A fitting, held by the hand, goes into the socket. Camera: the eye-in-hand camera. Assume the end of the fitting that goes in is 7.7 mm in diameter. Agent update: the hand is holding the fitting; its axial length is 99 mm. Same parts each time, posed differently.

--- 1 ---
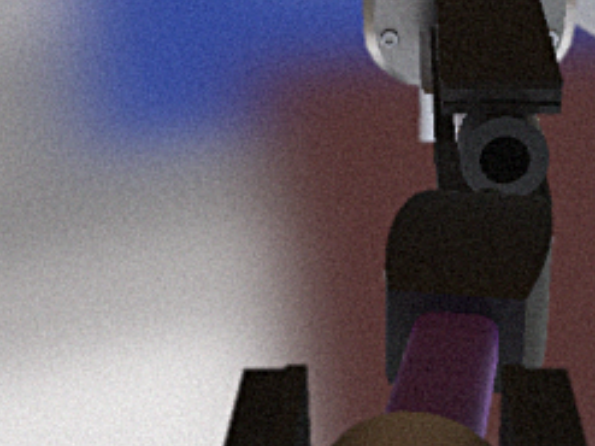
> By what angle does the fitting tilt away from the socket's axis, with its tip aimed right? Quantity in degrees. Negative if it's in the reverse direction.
+9
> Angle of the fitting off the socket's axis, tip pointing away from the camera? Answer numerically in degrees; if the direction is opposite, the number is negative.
+3
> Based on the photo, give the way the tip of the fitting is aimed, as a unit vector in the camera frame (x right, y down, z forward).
[0.17, -0.40, 0.90]

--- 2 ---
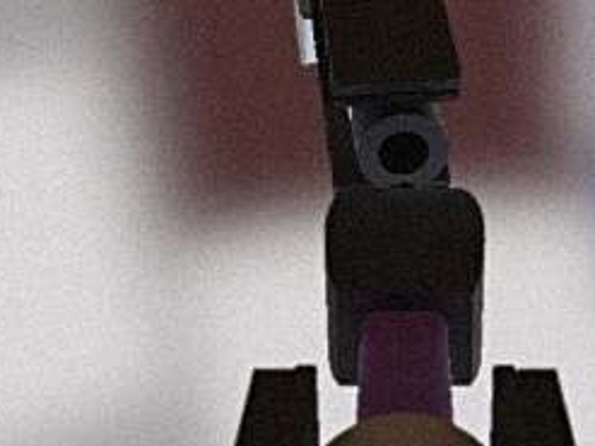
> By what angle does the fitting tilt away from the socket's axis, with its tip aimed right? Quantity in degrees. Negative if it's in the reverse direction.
+5
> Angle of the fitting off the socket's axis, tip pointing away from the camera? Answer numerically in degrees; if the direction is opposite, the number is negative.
+17
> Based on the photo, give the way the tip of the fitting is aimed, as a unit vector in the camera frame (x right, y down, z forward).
[0.01, -0.42, 0.91]

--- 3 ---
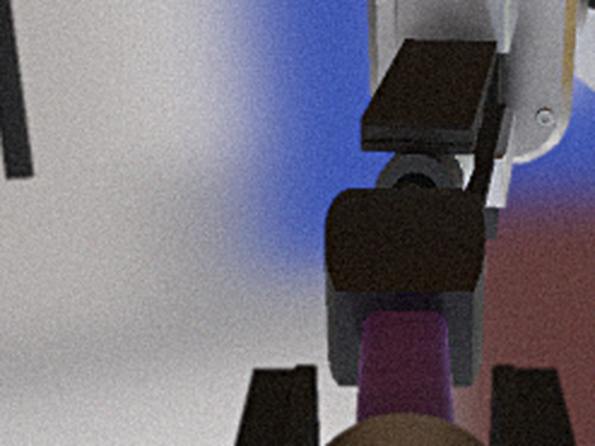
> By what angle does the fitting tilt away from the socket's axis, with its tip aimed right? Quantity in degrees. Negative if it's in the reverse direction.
-9
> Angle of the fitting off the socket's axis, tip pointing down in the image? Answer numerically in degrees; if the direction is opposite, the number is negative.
-7
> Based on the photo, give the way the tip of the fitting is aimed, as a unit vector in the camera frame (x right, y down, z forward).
[0.01, -0.42, 0.91]

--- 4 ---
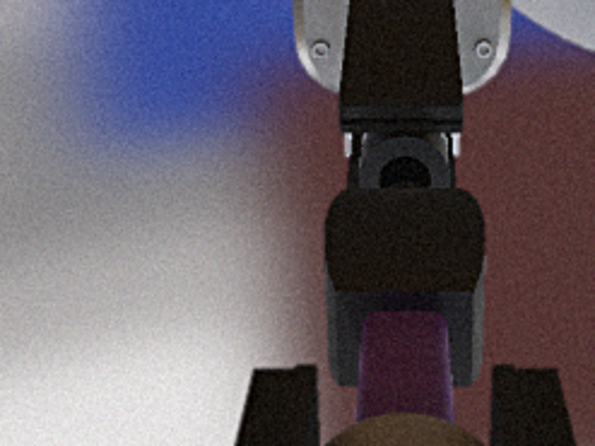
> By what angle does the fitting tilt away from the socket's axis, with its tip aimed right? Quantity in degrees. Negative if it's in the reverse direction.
0
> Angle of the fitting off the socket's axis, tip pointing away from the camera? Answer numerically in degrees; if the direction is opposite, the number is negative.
0
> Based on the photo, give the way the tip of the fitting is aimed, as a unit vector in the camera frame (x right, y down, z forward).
[0.01, -0.42, 0.91]

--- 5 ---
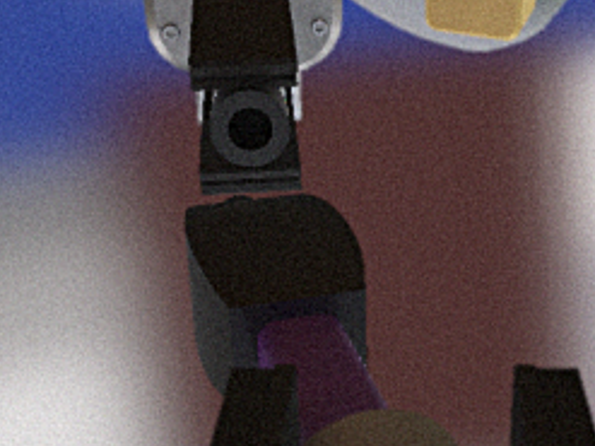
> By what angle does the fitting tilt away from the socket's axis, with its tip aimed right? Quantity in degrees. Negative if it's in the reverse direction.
-10
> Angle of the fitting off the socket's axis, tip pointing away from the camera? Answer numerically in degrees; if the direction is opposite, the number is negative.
+1
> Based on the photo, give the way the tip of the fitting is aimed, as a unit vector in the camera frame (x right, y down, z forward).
[-0.29, -0.39, 0.87]

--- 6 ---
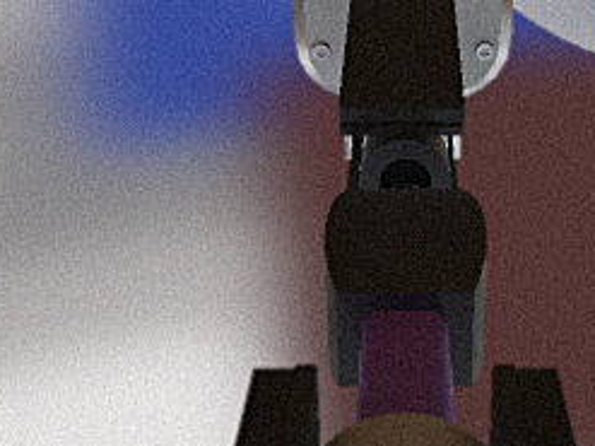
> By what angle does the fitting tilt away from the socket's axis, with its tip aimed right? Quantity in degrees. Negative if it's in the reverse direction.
0
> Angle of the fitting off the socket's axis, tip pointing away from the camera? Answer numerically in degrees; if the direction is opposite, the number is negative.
0
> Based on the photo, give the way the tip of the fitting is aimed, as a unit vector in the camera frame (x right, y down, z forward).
[0.01, -0.41, 0.91]
